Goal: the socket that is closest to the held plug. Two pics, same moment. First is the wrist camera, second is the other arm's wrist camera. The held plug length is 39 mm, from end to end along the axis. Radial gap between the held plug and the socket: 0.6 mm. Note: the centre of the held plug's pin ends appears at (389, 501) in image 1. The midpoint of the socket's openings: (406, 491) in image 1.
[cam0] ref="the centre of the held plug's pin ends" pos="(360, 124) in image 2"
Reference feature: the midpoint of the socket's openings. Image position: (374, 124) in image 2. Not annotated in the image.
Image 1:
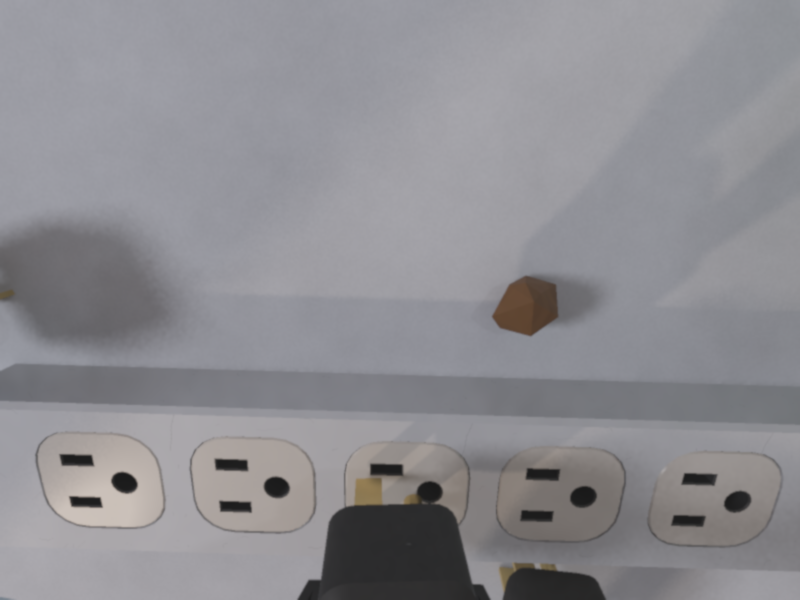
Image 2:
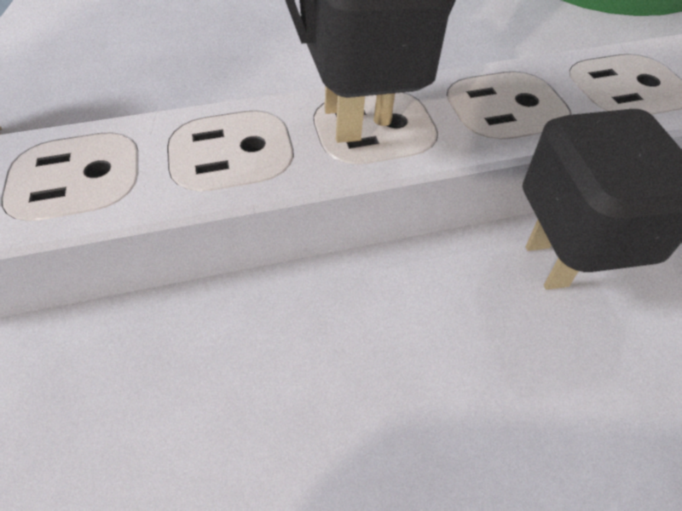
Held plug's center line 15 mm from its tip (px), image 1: (391, 550)
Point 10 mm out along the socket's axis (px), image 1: (406, 522)
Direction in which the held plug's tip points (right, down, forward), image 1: [-0.05, -0.25, 0.97]
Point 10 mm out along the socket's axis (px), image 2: (376, 92)
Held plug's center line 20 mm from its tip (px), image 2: (367, 51)
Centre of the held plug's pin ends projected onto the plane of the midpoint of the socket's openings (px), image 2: (360, 130)
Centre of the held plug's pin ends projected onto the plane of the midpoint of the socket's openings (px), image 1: (389, 495)

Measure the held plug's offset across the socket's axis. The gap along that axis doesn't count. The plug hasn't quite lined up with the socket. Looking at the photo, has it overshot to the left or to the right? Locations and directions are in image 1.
It has overshot to the left.

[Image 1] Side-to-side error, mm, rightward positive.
-4.3 mm

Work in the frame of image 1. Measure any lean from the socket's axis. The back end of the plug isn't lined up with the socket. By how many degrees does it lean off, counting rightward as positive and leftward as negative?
+4°

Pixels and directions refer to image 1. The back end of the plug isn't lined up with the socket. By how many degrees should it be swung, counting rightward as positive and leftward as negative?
-4°

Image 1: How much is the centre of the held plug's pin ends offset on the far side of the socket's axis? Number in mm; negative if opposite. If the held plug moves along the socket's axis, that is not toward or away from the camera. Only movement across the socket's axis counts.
1.4

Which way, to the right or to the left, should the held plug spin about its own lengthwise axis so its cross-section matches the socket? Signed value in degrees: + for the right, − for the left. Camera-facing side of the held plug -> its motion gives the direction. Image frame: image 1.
0

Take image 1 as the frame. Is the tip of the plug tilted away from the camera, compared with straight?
Yes
